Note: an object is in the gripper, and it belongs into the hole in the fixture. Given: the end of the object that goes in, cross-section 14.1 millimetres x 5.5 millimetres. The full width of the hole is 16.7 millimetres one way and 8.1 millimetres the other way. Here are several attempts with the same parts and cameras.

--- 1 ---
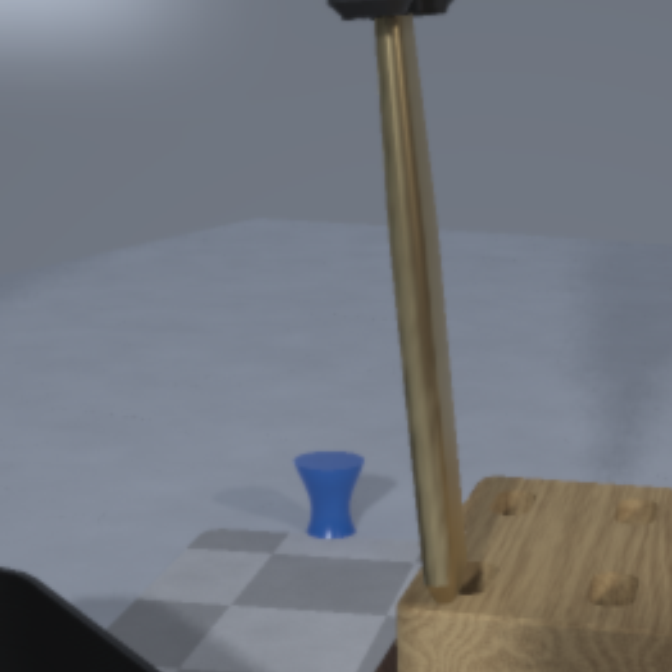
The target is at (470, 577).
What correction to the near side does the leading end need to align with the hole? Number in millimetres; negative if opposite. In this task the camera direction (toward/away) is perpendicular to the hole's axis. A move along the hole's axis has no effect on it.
-9.2
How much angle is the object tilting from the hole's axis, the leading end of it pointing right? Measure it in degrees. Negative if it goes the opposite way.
6
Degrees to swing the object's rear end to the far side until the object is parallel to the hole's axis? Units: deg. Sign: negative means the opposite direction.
-1
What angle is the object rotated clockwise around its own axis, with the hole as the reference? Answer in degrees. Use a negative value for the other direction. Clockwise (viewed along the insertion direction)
0
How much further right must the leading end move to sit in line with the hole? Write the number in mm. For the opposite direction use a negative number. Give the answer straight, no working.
3.8
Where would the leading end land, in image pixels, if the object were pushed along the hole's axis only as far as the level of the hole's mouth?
(448, 596)

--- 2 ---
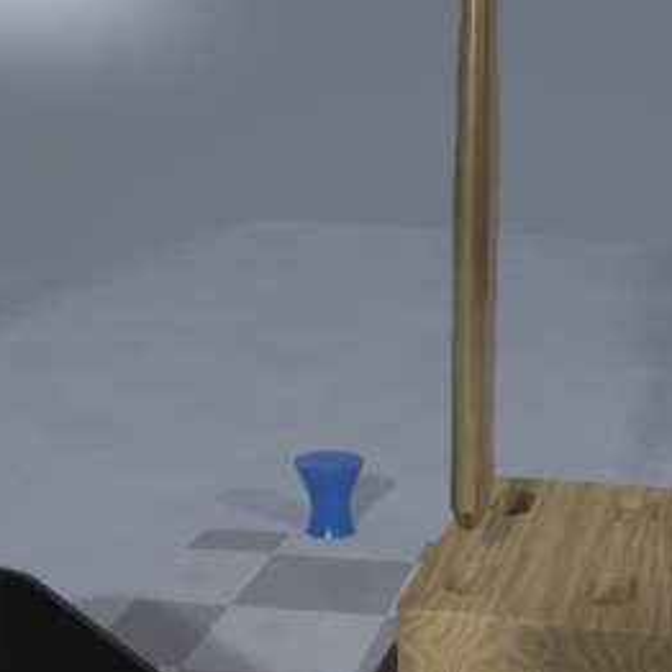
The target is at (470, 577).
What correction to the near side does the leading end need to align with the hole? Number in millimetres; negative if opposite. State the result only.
0.0
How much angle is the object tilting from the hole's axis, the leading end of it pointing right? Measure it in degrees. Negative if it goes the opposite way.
0
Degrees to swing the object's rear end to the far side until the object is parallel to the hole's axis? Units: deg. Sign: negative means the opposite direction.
0
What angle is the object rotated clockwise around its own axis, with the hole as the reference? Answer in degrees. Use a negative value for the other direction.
0
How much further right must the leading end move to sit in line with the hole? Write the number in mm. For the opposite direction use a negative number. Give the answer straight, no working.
0.0
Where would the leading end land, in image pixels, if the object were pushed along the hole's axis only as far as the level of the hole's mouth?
(470, 577)

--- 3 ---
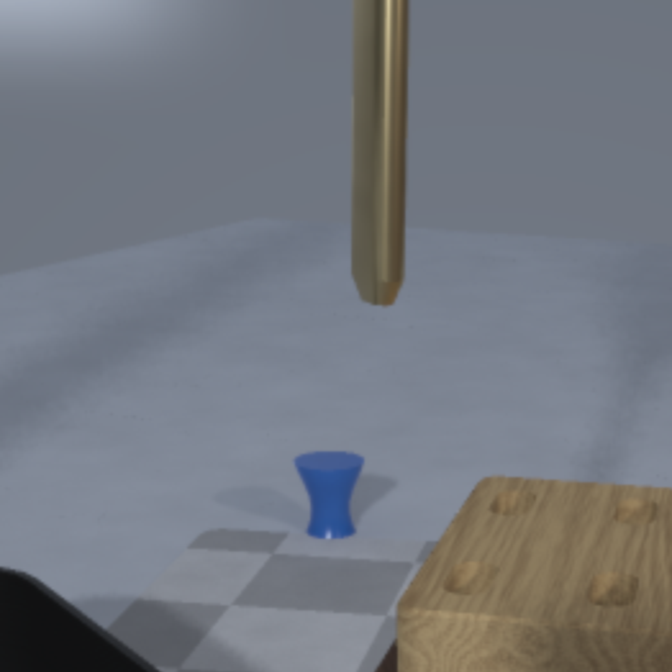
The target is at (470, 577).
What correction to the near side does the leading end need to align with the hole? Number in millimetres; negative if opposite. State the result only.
3.7
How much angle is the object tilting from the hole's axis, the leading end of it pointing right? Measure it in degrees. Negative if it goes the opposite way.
-1
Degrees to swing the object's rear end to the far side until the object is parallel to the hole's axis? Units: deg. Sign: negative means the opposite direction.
-3
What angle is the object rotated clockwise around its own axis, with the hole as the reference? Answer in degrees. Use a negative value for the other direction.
-34
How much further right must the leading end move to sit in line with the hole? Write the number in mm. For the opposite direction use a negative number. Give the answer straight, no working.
15.6
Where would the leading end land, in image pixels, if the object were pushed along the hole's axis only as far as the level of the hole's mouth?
(380, 569)

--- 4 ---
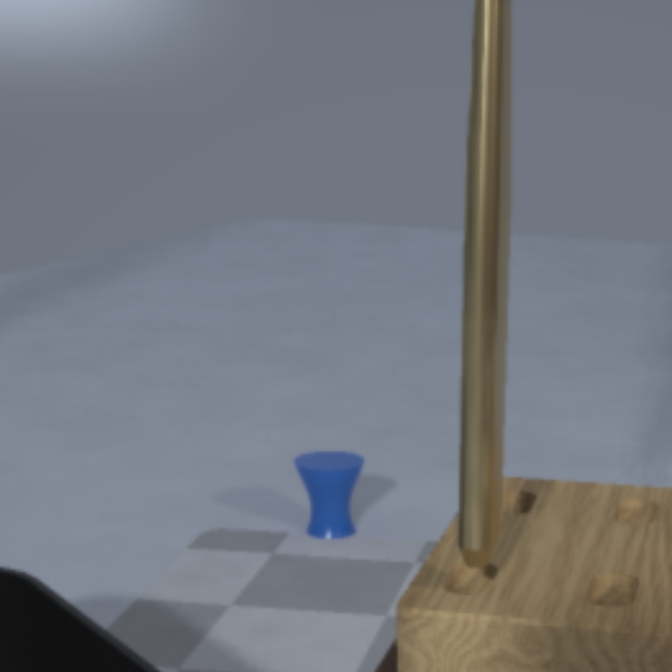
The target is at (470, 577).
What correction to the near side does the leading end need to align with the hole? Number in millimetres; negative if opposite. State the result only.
-5.8
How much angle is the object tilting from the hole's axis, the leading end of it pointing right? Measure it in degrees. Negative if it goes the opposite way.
0
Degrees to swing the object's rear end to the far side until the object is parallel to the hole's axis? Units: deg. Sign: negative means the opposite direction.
-2
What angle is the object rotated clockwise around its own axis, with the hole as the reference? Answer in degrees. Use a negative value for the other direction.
1
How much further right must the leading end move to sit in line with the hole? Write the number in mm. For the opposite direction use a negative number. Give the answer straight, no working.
-1.4
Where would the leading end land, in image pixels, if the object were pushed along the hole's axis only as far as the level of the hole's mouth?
(478, 589)

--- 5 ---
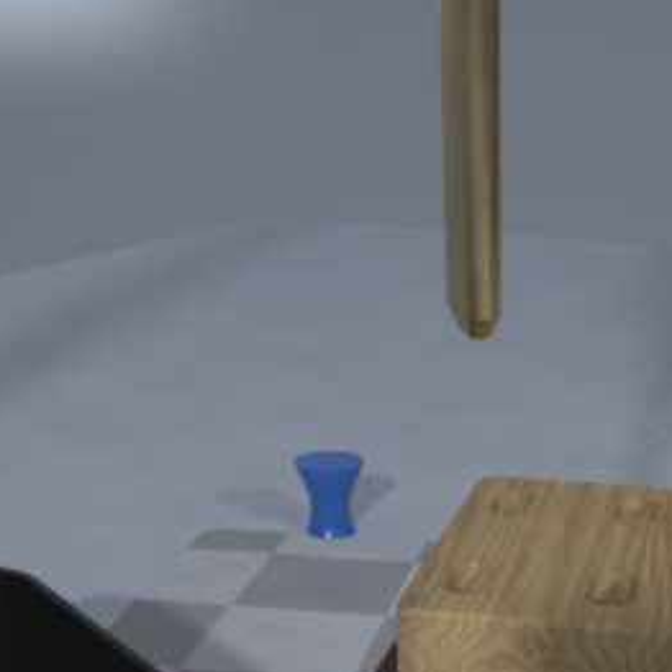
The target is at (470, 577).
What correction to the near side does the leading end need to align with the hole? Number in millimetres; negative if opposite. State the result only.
-0.4
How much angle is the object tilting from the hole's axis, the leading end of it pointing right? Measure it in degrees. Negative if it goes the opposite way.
2
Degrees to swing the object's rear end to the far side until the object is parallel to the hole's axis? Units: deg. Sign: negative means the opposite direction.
7
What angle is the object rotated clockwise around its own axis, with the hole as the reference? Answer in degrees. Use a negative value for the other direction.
-33
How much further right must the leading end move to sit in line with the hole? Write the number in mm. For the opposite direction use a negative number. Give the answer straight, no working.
0.1
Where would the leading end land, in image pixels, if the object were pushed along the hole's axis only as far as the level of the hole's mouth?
(470, 578)
